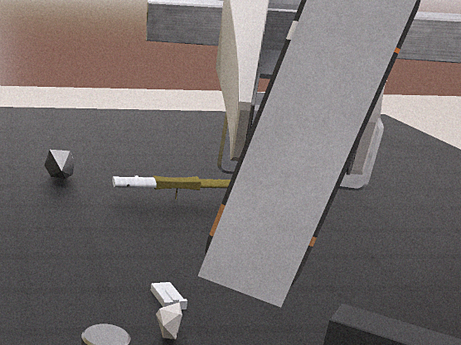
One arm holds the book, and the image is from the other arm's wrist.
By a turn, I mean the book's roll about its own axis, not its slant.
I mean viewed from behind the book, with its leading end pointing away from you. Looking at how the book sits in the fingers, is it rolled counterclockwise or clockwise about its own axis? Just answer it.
Counterclockwise
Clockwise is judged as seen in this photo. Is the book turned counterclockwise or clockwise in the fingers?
Clockwise
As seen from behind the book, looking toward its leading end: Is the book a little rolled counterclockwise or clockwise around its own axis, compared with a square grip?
Counterclockwise
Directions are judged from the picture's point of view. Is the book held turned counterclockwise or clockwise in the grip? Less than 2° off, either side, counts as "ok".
Clockwise
